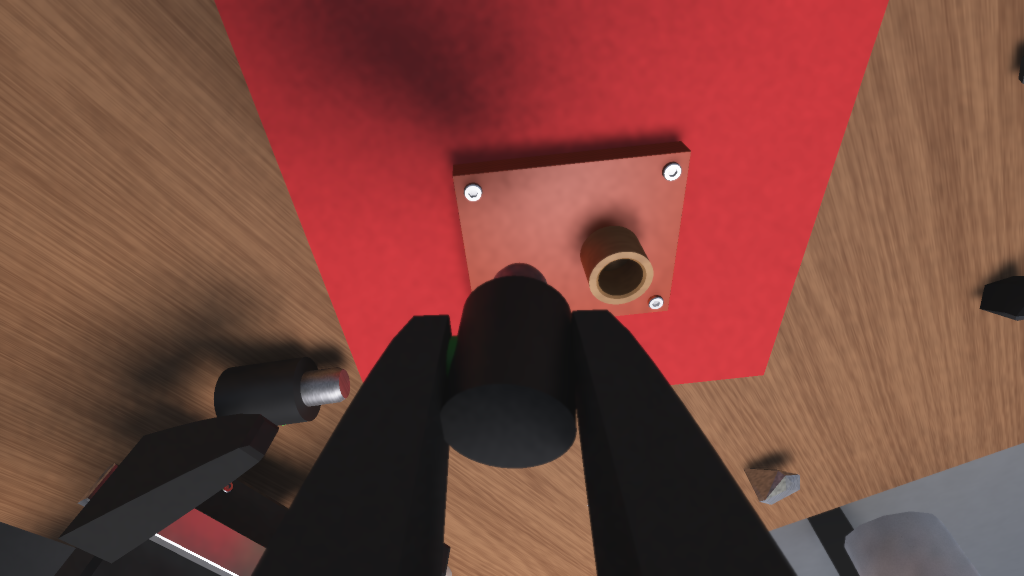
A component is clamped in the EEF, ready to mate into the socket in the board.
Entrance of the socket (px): (621, 279)
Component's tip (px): (520, 281)
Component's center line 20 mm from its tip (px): (515, 334)
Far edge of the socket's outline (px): (625, 295)
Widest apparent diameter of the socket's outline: 46 px
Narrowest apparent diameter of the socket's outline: 35 px
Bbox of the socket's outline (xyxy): [598, 260, 643, 297]
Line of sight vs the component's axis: 38 degrees
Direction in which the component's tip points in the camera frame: [0.07, -0.62, 0.78]
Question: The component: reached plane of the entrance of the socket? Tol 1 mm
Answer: No
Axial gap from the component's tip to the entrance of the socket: 20.3 mm
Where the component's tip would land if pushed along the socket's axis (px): (514, 240)
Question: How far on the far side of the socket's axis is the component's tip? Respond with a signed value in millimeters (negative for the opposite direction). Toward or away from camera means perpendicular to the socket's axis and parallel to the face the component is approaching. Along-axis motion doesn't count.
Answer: -25.1
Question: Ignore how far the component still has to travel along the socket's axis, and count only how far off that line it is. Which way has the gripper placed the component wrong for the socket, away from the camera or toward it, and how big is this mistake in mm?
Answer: Toward the camera, 25.1 mm.
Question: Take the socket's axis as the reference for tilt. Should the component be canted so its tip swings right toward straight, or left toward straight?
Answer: Left
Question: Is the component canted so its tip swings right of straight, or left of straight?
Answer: Right
